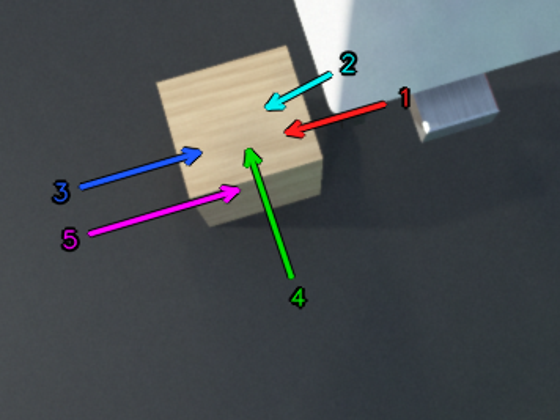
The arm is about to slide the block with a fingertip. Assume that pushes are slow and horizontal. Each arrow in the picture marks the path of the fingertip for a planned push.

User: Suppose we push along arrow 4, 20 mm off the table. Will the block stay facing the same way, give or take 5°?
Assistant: Yes.
